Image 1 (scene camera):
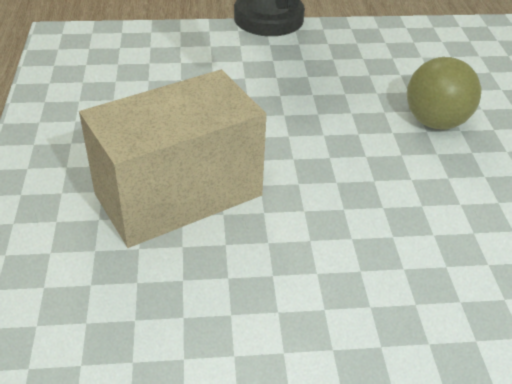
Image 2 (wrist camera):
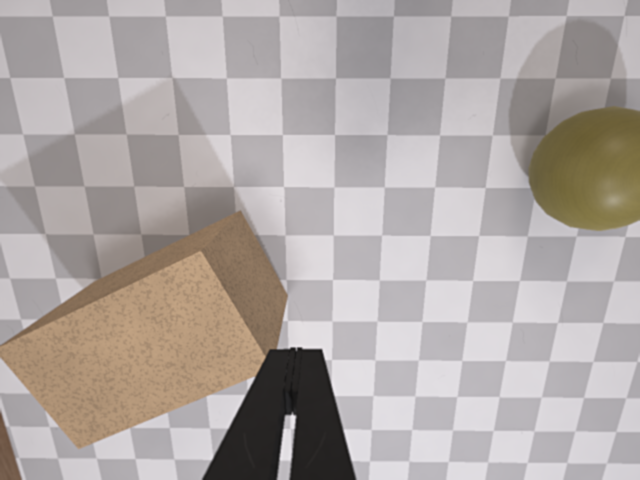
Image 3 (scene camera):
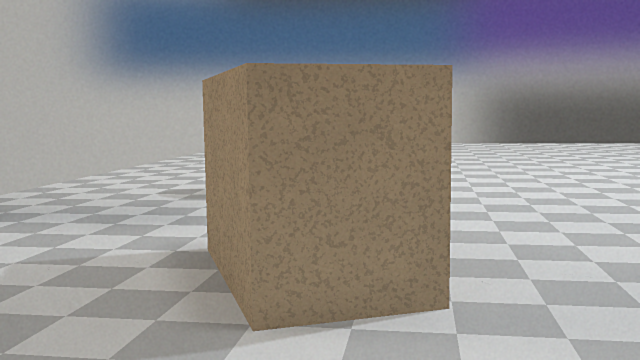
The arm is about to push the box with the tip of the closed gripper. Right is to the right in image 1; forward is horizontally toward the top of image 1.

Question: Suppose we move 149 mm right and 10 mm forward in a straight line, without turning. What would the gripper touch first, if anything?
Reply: Nothing
